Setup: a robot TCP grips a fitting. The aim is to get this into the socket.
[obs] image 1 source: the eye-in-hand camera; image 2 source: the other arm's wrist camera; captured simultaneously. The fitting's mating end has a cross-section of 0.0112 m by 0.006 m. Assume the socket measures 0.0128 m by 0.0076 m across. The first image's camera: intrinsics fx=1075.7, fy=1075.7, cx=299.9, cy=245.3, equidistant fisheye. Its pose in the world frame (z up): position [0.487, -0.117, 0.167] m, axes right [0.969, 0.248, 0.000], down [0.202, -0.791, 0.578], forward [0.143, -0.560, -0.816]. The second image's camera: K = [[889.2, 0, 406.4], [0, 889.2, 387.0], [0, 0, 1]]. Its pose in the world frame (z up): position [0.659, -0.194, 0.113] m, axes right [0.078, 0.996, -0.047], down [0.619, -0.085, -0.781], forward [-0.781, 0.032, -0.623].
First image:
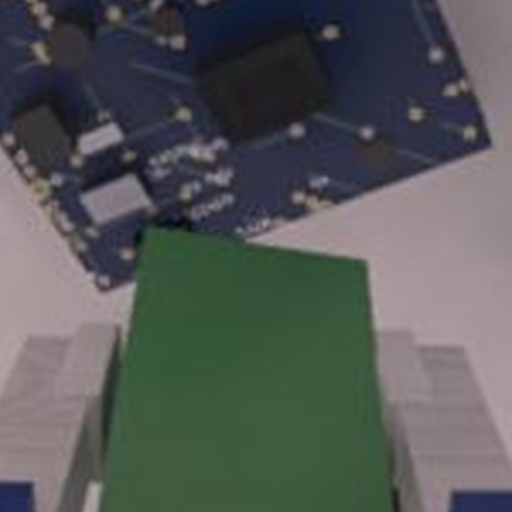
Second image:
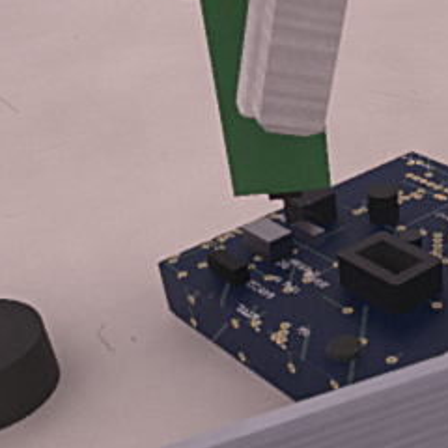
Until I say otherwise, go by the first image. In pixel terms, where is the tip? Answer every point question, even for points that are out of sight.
(248, 264)
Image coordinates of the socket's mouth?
(264, 91)
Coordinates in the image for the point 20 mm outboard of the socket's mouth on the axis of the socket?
(260, 159)
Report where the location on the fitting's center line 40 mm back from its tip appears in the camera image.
(240, 463)
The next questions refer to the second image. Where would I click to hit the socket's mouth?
(389, 256)
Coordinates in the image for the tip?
(284, 186)
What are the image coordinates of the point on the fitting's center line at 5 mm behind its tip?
(281, 161)
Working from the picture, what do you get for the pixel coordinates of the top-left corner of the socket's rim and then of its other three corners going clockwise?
(354, 253), (381, 239), (424, 260), (396, 275)
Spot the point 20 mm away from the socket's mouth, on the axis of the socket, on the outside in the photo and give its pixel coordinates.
(382, 164)
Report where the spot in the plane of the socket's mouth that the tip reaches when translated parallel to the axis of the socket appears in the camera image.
(296, 270)
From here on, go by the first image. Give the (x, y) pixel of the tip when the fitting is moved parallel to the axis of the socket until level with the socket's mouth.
(253, 196)
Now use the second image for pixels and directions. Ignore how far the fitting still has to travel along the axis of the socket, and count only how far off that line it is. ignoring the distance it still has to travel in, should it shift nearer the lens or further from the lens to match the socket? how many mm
further from the lens, 2 mm
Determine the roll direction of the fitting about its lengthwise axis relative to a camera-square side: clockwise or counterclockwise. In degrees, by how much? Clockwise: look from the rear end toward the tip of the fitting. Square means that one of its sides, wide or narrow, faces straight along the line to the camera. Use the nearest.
clockwise, 1.6°
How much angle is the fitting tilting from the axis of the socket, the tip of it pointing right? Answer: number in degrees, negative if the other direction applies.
-0.6
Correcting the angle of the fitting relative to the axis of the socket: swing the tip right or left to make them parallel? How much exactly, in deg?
right, 0.6°
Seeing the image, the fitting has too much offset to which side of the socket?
The left
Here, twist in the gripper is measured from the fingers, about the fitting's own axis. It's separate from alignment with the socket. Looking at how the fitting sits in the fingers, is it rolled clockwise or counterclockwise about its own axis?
clockwise
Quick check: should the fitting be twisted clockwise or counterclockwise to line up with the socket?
counterclockwise
